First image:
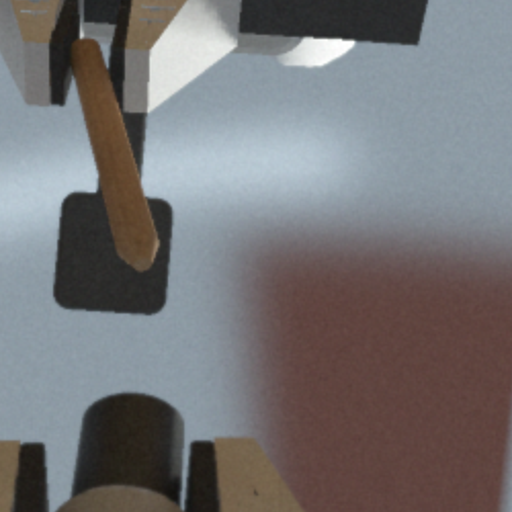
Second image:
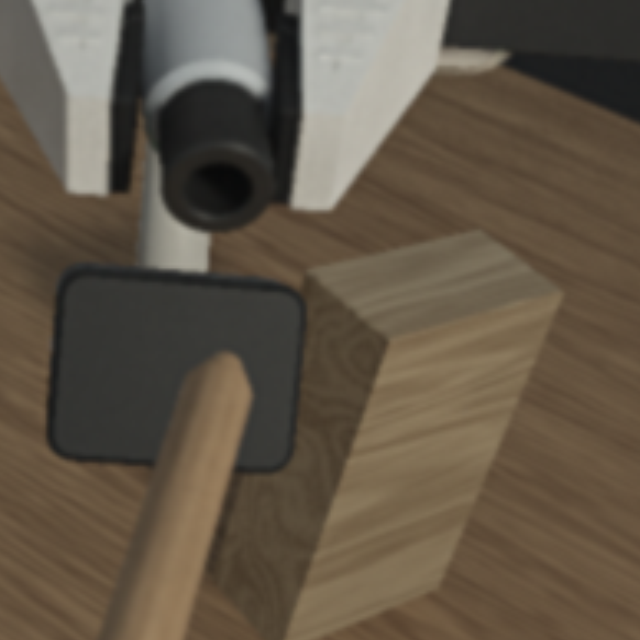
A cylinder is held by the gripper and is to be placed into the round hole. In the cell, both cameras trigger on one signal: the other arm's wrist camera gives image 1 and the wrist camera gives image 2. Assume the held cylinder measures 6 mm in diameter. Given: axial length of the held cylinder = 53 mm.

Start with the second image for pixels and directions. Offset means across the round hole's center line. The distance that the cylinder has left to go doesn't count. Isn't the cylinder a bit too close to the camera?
Yes

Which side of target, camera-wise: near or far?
Near.

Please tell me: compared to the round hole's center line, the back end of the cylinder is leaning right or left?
Left
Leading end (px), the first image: [142, 264]
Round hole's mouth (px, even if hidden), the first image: [133, 422]
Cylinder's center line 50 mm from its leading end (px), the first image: [87, 60]
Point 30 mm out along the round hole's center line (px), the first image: [152, 240]
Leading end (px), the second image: [226, 362]
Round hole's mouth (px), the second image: [217, 191]
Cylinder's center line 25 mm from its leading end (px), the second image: [155, 592]
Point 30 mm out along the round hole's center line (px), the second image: [239, 402]
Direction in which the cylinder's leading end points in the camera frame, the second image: [0.23, -0.67, 0.71]
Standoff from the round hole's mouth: 26.3 mm
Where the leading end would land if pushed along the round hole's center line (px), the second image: [209, 181]
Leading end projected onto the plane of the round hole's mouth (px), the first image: [124, 428]
